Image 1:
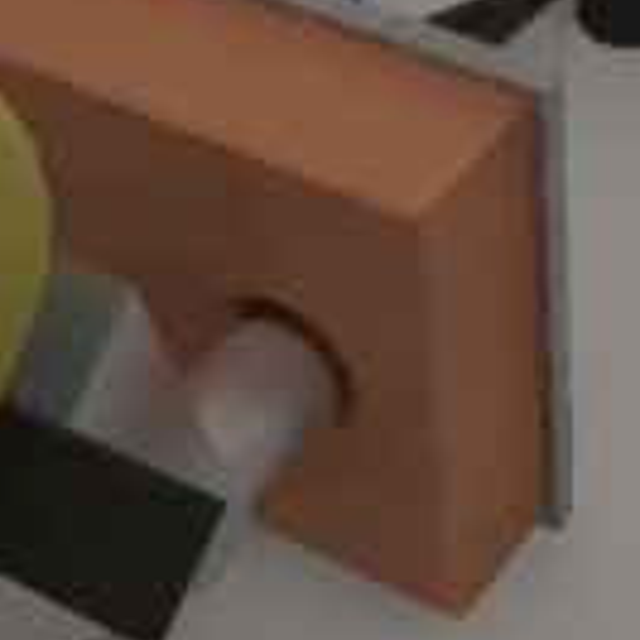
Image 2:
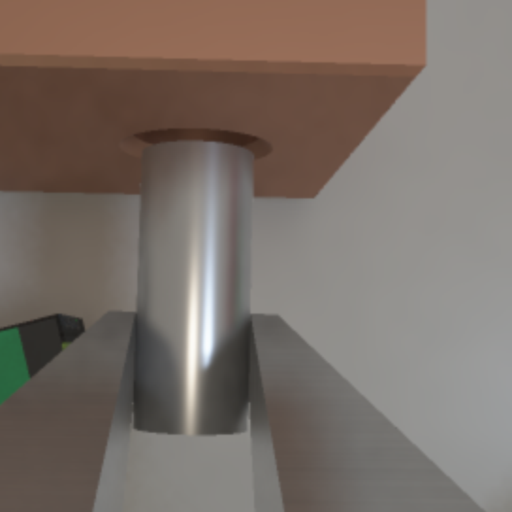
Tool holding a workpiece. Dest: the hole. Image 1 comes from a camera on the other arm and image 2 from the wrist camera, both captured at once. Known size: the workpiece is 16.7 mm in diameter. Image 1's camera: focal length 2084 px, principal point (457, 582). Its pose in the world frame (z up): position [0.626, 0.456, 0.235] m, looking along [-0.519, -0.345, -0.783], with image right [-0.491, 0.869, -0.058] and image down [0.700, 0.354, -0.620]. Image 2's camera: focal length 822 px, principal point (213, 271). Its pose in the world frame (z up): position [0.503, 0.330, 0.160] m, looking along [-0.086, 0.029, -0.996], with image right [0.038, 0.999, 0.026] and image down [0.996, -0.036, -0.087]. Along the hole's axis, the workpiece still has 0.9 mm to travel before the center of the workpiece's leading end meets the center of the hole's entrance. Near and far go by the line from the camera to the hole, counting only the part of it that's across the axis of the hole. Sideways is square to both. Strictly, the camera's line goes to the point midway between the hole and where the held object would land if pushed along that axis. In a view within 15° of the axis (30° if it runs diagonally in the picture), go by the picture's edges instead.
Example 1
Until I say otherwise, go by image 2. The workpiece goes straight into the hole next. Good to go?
Yes. It's lined up and straight, so guide it straight in.
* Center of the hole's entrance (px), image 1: (286, 363)
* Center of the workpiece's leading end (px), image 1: (284, 369)
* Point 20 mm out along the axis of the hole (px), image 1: (195, 462)
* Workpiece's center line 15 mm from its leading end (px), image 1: (215, 443)
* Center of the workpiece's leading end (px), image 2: (197, 154)
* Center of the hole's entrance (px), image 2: (196, 148)
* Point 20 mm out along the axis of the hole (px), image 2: (193, 282)
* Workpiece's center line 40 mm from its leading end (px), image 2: (190, 426)
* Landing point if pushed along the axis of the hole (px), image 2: (197, 148)
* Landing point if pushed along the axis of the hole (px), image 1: (288, 365)
